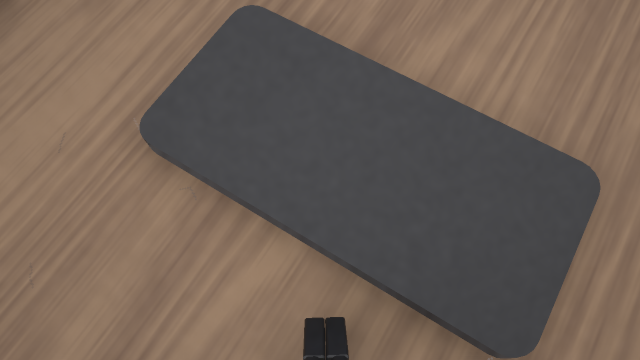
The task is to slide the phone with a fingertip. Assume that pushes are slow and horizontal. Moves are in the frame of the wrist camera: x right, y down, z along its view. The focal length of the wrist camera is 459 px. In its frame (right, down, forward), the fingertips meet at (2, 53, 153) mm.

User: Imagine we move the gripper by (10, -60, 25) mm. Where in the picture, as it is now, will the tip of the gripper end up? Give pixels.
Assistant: (351, 160)

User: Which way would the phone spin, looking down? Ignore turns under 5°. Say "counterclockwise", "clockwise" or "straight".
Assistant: straight

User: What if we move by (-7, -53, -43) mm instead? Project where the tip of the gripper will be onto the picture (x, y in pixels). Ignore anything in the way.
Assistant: (297, 179)
